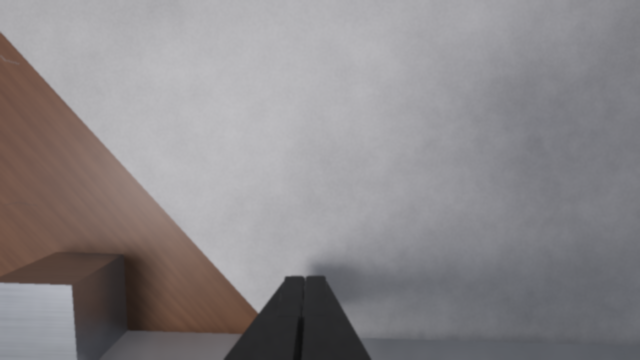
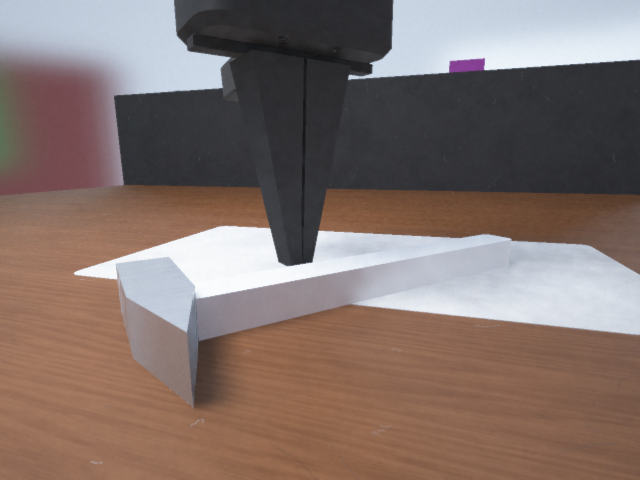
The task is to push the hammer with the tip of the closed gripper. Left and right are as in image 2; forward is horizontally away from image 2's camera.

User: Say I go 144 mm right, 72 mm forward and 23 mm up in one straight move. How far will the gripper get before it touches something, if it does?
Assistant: All the way
